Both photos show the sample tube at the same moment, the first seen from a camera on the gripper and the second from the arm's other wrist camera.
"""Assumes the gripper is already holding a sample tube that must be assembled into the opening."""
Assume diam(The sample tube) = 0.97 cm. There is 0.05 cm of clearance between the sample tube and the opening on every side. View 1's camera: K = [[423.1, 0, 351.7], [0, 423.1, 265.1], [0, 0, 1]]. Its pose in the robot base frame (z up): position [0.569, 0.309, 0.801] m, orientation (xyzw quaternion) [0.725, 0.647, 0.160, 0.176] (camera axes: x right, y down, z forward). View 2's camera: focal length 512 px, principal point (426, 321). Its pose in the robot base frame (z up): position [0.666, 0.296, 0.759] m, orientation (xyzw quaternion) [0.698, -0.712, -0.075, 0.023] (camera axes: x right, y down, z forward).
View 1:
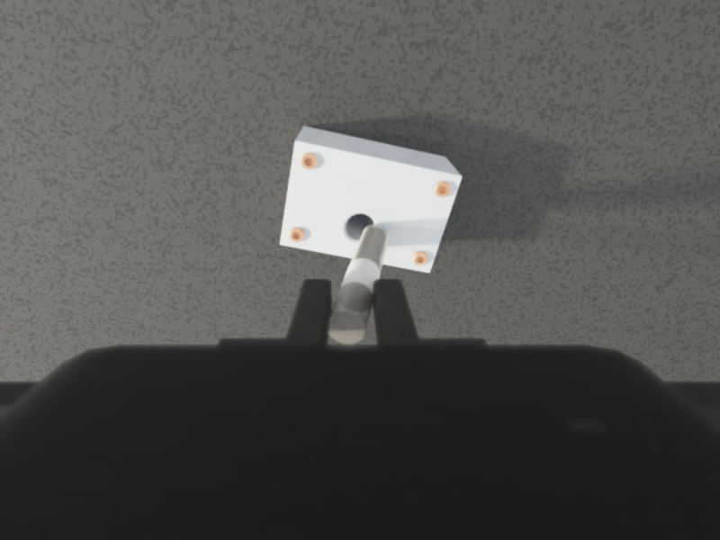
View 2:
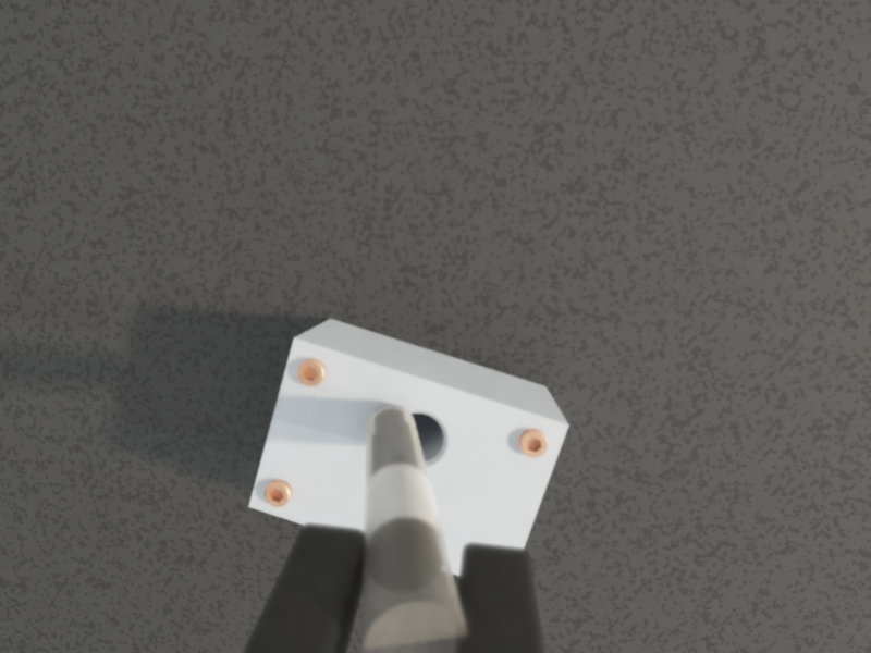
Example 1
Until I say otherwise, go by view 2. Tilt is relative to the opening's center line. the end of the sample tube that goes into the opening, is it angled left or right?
left
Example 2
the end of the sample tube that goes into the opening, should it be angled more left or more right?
right
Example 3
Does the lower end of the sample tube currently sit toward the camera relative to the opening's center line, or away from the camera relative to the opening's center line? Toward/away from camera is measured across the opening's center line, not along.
toward
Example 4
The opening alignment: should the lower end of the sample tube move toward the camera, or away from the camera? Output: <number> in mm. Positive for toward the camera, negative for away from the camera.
-1
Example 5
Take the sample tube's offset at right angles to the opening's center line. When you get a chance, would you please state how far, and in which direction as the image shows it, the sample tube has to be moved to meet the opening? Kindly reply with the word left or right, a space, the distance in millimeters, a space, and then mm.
right 6 mm
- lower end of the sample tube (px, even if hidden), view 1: (375, 235)
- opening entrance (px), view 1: (360, 228)
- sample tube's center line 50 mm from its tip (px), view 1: (351, 311)
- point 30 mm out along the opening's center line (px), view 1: (362, 266)
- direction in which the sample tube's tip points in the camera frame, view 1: [0.18, -0.45, 0.87]
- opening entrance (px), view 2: (417, 439)
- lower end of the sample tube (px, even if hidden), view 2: (390, 426)
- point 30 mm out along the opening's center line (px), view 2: (399, 515)
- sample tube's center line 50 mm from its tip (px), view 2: (409, 595)
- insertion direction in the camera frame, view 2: [0.07, -0.14, 0.99]
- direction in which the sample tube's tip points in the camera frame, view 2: [-0.11, -0.15, 0.98]
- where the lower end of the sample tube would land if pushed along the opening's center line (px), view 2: (391, 424)
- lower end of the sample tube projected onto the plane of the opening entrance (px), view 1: (375, 234)
